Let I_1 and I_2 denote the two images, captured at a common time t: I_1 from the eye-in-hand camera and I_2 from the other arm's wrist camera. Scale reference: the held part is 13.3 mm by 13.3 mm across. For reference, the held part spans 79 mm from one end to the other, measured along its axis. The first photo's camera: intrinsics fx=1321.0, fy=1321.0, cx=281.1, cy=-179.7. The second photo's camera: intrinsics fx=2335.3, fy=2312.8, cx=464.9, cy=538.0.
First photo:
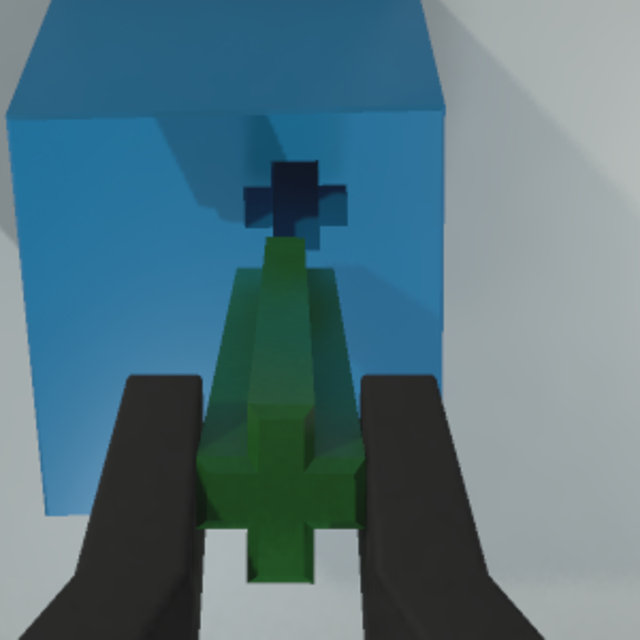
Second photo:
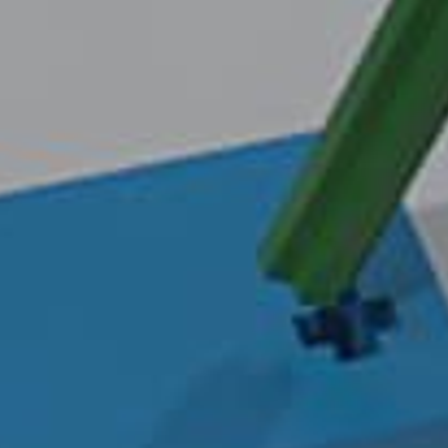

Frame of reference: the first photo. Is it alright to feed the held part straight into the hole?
Not yet. Tilt the held part's rear end 25° to the far side, pivoting on its leading end. Move the held part 1.5 mm right and 6.3 mm to the near side. Then push it straight in.
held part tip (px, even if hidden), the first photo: (285, 286)
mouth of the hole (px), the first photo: (295, 206)
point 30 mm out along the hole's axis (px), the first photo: (297, 348)
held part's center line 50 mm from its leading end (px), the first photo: (283, 389)
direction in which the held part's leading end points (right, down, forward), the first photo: [0.01, 0.14, 0.99]
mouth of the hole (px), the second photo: (347, 322)
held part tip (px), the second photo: (300, 277)
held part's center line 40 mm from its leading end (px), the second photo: (422, 56)
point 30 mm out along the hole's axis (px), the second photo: (345, 169)
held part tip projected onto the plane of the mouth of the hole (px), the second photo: (301, 323)
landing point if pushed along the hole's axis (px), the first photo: (285, 244)
